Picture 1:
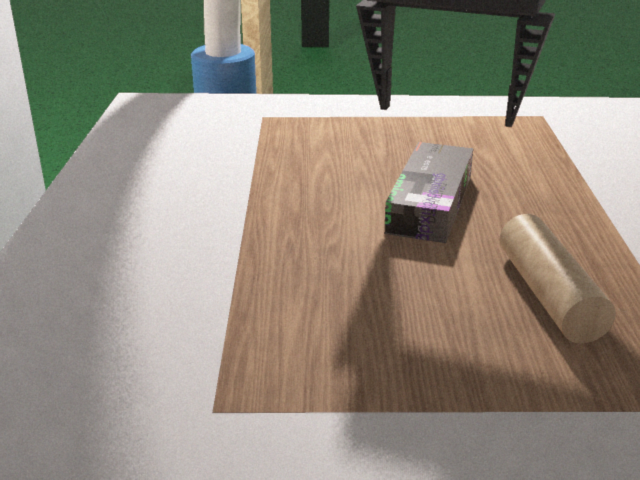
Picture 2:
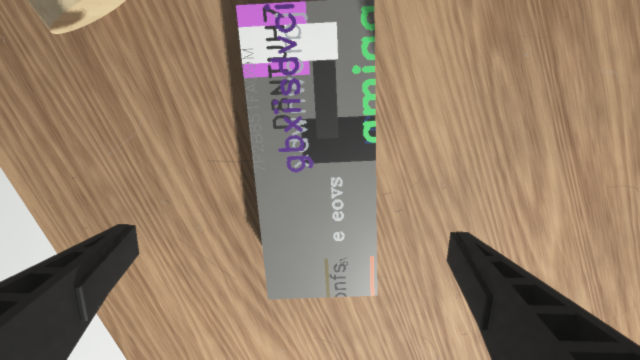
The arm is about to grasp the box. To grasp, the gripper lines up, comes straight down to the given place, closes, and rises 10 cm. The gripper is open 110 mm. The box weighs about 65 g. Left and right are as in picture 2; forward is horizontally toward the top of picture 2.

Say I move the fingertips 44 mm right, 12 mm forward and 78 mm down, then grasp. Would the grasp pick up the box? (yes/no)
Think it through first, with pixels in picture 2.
Open fingertips: (280, 145) and (498, 150)
Their height above the table: 9 mm
Way in: a finger hits the box at (272, 170).
Answer: no
